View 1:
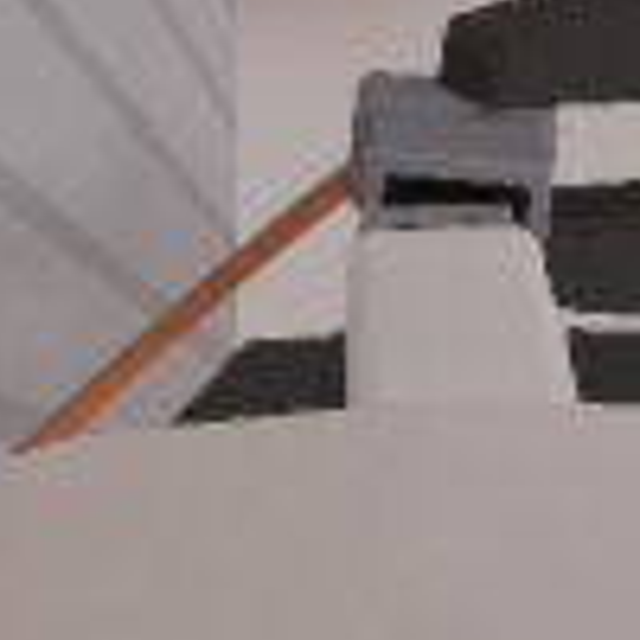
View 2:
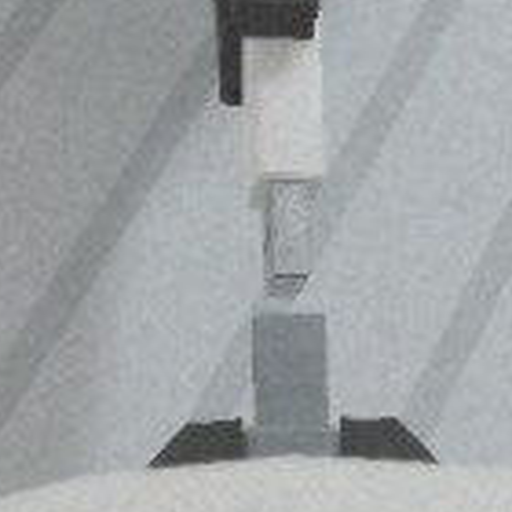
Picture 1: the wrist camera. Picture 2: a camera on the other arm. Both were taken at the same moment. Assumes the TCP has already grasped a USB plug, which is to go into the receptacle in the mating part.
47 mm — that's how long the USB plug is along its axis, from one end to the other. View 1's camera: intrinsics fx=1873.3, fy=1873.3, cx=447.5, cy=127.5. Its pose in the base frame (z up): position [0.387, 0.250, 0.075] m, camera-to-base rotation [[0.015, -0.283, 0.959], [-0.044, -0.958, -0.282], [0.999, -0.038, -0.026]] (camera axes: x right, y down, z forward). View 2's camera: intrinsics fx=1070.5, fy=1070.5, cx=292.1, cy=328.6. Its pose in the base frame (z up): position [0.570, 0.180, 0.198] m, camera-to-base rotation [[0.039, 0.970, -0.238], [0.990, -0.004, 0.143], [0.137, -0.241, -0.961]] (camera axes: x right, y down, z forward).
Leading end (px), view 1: (437, 230)
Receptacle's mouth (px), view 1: (455, 208)
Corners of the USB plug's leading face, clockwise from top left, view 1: (363, 207), (509, 201), (510, 253), (365, 258)
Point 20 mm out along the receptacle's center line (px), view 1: (460, 291)
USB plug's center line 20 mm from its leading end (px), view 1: (448, 320)
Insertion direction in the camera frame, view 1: [-0.02, -0.27, 0.96]
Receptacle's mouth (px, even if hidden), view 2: (289, 326)
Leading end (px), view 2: (285, 288)
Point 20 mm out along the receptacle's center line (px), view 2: (286, 172)
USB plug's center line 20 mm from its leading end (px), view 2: (282, 136)
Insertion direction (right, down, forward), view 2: [0.02, 0.98, -0.21]
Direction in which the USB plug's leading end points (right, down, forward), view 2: [0.02, 0.98, -0.18]
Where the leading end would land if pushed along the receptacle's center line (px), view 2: (286, 329)
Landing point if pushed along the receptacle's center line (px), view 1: (436, 210)
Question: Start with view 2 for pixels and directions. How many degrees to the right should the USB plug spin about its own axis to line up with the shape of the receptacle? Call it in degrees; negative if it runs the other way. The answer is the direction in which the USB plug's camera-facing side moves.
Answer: -7
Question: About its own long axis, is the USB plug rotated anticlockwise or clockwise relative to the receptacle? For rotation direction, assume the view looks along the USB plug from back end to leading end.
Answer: Anticlockwise
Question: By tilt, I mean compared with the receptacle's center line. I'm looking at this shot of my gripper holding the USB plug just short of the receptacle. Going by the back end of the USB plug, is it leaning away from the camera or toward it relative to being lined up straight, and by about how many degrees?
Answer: Toward the camera, 2°
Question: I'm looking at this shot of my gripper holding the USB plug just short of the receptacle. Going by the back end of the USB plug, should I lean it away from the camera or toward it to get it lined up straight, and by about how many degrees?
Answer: Away from the camera, 2°
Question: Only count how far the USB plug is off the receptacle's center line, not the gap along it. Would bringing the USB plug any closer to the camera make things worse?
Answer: No
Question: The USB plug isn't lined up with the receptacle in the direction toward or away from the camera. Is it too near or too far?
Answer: Too far
